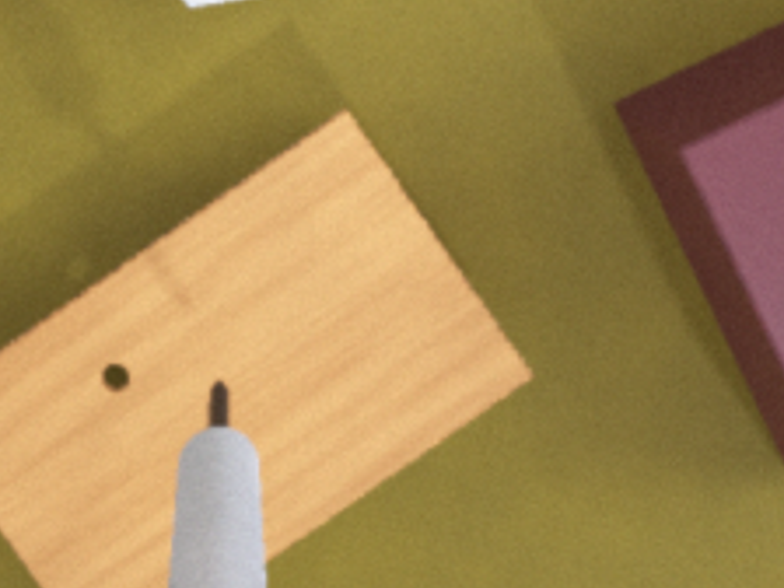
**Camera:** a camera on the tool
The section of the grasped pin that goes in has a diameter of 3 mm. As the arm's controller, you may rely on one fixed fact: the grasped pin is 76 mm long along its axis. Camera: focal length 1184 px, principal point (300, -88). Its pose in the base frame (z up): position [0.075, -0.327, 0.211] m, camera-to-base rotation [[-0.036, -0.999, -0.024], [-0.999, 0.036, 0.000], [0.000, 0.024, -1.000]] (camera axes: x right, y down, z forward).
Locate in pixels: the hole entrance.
(115, 377)

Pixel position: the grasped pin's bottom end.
(219, 380)

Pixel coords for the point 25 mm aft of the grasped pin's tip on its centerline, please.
(218, 458)

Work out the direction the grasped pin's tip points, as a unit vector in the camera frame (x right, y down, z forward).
[-0.06, -0.02, 1.00]

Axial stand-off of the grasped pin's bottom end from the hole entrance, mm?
10 mm

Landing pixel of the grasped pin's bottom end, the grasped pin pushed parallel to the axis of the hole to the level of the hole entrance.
(223, 355)

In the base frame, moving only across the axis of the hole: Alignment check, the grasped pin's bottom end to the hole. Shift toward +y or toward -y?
+y

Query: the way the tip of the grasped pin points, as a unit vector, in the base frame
[0.00, 0.06, -1.00]

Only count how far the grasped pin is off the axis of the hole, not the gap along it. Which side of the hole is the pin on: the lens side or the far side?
the lens side

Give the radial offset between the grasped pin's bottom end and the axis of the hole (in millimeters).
18
